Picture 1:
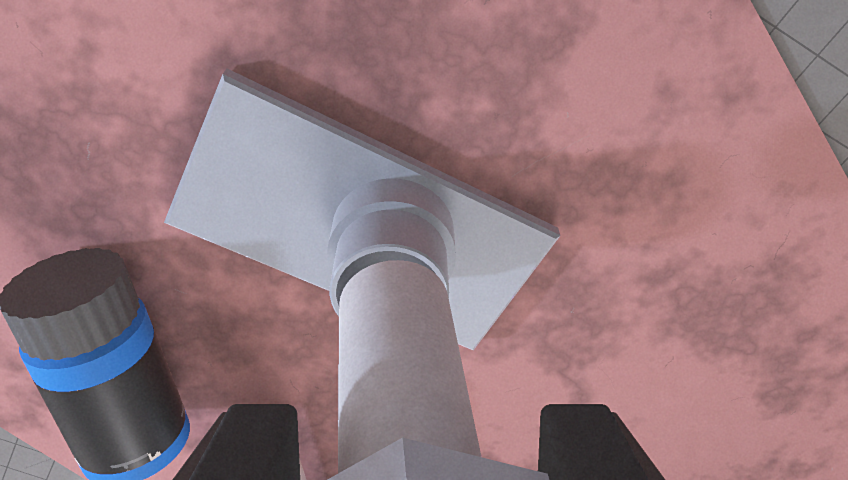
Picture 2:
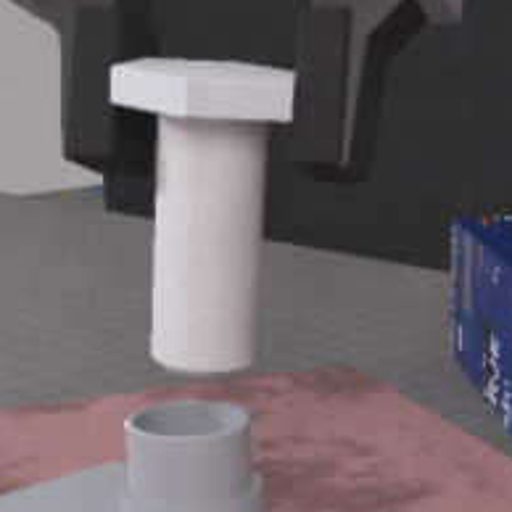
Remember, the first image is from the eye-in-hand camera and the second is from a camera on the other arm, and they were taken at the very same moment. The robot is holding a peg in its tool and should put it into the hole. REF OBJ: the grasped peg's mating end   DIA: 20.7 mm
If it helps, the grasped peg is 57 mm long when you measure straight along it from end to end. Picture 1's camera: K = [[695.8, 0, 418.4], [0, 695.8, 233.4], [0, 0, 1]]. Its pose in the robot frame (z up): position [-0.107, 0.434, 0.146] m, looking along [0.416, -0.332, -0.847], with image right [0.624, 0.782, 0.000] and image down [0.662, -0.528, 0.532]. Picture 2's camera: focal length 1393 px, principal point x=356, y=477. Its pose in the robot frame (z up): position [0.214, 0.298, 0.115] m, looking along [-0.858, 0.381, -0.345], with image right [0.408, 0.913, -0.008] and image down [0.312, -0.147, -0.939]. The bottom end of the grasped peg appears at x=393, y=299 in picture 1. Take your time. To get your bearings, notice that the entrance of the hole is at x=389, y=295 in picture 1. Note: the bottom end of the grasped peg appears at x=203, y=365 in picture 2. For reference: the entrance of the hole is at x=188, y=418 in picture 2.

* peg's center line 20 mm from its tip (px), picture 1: x=400, y=371
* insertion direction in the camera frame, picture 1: [0.00, -0.53, 0.85]
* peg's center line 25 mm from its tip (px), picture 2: x=208, y=242
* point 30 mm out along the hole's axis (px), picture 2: x=180, y=270
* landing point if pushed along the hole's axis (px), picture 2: x=205, y=410
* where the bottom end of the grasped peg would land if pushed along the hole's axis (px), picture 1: x=395, y=270

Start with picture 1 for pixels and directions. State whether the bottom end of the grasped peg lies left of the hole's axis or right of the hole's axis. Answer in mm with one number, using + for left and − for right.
-0.9

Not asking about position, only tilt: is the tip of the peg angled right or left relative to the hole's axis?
left

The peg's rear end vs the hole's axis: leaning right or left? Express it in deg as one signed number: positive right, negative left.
5

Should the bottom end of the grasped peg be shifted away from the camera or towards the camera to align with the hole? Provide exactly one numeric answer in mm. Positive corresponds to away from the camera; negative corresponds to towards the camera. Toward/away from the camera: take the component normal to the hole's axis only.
6.3

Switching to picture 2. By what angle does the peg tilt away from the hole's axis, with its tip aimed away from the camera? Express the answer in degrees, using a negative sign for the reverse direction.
2

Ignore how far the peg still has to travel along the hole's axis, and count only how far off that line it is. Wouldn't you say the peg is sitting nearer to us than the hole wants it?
No

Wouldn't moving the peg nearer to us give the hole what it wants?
Yes
